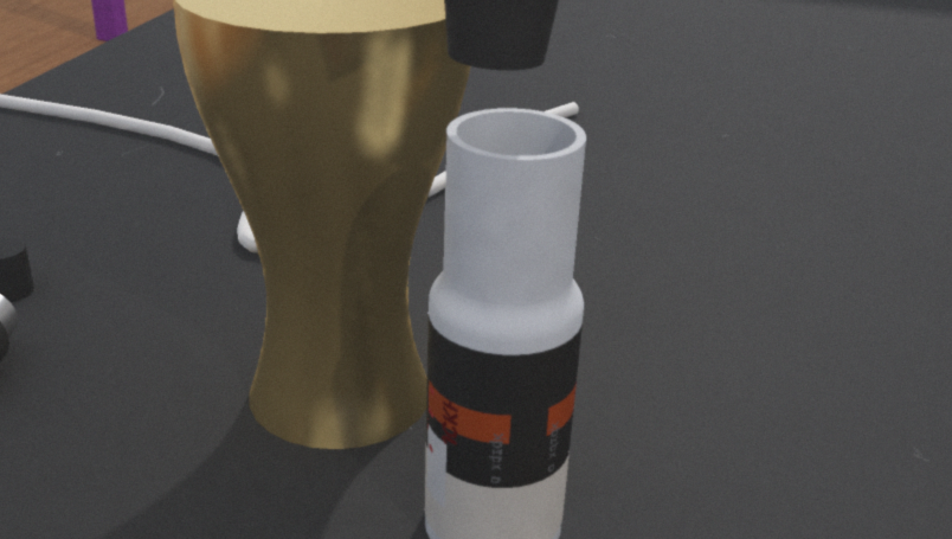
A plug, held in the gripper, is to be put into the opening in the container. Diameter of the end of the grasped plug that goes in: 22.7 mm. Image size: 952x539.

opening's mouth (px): (516, 132)
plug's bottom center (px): (496, 56)
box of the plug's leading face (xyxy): [448, 43, 544, 70]
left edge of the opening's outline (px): (456, 129)
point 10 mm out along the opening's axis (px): (519, 83)
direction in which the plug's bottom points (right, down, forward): [-0.06, 0.88, 0.46]
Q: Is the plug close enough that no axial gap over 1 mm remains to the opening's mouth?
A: no
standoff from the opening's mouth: 13.7 mm
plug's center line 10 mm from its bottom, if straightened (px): (498, 4)
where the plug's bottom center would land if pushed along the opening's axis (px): (493, 123)
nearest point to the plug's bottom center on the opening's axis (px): (520, 64)
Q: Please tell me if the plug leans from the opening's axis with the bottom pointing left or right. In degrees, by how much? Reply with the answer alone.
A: left, 1.7°
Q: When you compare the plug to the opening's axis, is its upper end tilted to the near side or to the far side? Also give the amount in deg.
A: far side, 2.0°
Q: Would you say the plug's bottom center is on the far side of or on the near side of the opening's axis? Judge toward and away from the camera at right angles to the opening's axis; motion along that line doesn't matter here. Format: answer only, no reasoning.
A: far side
